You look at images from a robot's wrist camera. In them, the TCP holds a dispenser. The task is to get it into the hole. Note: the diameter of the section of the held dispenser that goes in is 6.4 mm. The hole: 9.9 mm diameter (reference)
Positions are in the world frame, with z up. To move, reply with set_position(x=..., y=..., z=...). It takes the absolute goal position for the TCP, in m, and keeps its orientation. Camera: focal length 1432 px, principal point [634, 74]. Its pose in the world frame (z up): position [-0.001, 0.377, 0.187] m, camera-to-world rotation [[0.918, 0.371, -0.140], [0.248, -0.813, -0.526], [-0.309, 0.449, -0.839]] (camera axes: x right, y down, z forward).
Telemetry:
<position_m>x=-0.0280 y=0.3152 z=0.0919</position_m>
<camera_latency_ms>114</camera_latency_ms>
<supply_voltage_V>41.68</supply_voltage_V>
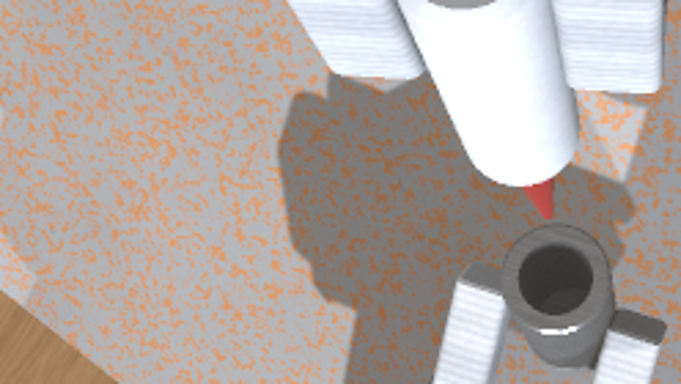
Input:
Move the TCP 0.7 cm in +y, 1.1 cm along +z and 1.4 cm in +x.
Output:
set_position(x=-0.0140, y=0.3222, z=0.1029)
